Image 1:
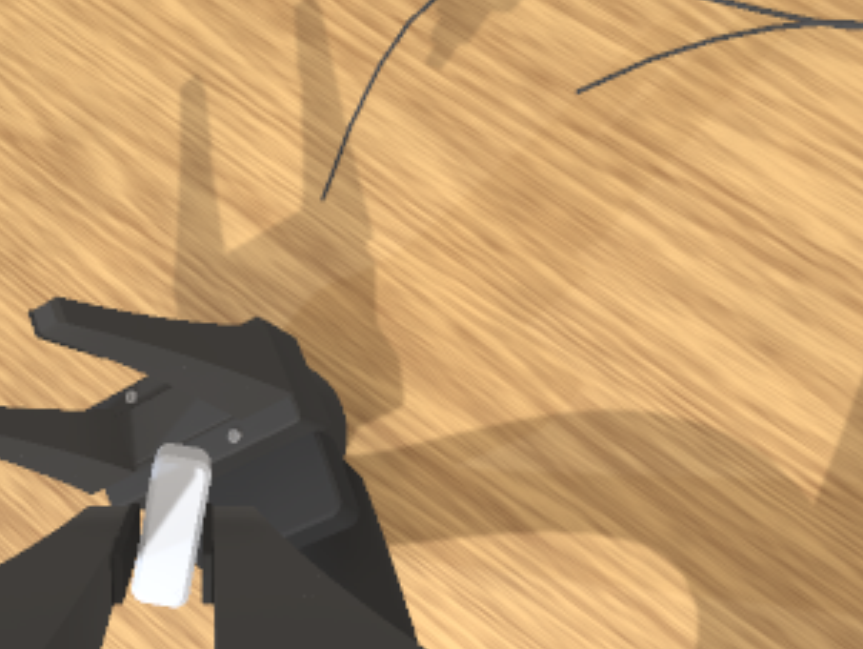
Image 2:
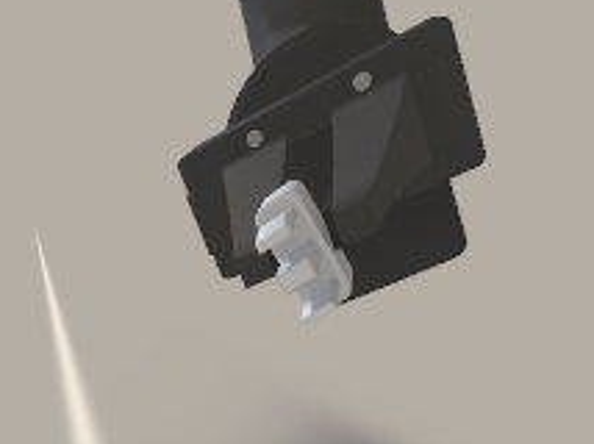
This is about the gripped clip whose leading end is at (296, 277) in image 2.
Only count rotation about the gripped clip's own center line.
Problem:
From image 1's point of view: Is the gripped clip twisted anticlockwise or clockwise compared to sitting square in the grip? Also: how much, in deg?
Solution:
10° clockwise

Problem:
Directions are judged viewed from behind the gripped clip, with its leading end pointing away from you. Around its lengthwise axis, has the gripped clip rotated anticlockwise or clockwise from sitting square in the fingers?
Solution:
clockwise
